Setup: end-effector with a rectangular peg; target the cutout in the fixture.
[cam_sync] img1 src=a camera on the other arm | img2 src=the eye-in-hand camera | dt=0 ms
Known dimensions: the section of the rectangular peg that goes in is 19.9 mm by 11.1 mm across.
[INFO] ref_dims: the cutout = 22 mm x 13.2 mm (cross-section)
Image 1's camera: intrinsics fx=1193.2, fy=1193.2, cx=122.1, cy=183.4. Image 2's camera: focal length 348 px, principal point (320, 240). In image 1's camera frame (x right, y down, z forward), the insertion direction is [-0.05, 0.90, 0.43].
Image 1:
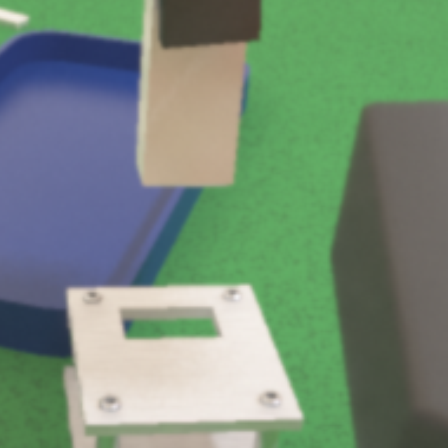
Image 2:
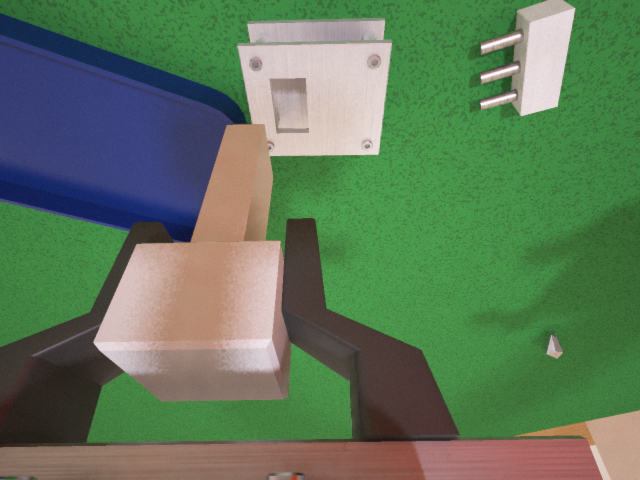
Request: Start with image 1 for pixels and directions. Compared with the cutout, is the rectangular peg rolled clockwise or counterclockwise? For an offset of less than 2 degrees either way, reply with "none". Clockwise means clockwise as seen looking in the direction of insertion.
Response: none
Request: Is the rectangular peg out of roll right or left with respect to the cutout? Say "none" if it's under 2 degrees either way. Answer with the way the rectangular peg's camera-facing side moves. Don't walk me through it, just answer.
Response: none
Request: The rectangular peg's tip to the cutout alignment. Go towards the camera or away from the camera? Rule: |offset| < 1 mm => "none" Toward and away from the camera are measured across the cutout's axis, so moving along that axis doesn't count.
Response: Towards
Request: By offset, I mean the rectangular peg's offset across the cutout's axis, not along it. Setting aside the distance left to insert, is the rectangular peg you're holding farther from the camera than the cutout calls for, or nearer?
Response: Farther
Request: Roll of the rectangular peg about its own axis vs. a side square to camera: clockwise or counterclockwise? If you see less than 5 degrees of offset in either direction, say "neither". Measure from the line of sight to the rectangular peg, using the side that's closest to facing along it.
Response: Counterclockwise
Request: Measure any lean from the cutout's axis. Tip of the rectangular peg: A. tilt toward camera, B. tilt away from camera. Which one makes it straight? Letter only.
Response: A
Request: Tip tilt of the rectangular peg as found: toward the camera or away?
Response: As found, the tip is tilted 2° away from the camera.
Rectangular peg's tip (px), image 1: (183, 177)
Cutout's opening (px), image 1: (170, 322)
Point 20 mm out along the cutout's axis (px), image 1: (175, 244)
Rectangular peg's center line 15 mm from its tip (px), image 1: (188, 115)
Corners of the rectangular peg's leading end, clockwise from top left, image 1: (141, 168), (219, 167), (226, 185), (146, 186)
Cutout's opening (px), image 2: (290, 107)
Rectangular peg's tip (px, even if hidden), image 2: (252, 150)
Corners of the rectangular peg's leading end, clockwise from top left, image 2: (232, 126), (261, 125), (269, 172), (243, 173)
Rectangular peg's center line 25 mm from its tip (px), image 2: (240, 205)
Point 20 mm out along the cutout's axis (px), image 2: (286, 136)
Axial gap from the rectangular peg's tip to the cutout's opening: 32 mm
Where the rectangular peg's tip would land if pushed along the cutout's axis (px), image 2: (264, 101)
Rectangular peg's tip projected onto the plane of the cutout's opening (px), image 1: (174, 300)
